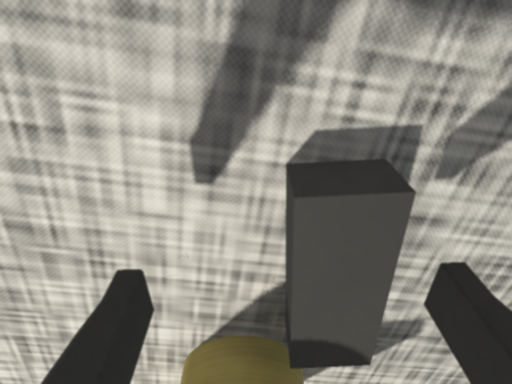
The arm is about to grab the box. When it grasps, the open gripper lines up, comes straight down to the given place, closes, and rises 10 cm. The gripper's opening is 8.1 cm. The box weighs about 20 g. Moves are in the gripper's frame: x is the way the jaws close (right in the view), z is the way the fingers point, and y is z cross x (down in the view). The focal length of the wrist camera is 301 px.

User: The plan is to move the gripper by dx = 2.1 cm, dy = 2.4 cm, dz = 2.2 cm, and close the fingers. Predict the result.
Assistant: It's held firmly, and lifts cleanly.

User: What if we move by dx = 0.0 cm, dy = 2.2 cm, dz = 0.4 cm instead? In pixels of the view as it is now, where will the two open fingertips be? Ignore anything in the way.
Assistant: (165, 325) and (405, 320)

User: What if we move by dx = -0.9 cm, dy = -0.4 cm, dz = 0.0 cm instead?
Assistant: (114, 282) and (401, 275)

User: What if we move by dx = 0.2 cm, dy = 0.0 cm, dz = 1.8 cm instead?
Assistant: (170, 248) and (409, 243)
